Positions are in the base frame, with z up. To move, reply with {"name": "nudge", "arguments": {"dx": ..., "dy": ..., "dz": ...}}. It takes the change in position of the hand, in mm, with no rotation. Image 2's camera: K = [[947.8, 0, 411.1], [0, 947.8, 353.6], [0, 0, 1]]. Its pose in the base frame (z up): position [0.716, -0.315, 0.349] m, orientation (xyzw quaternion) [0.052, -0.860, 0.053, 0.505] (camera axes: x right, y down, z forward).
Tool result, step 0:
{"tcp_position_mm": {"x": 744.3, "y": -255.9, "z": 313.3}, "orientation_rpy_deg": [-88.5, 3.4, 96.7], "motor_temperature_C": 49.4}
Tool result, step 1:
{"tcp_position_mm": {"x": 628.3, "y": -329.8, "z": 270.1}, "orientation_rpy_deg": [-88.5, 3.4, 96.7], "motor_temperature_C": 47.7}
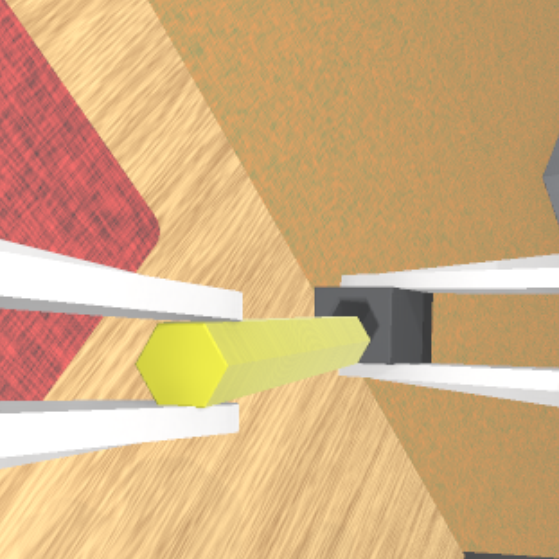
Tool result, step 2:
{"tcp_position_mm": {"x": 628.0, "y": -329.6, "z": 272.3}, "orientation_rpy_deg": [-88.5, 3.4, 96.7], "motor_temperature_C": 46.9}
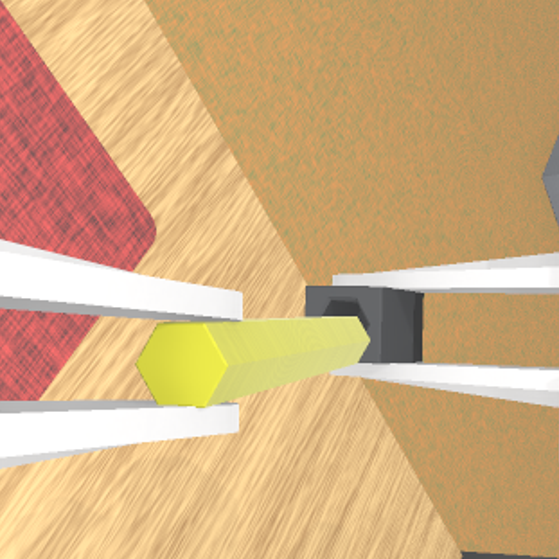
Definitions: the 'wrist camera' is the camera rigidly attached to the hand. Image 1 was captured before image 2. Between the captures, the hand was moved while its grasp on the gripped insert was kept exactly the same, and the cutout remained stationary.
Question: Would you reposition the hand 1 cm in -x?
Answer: {"name": "nudge", "arguments": {"dx": -10.0, "dy": 0.0, "dz": 0.0}}

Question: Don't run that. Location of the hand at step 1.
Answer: {"x": 628.3, "y": -329.8, "z": 270.1}
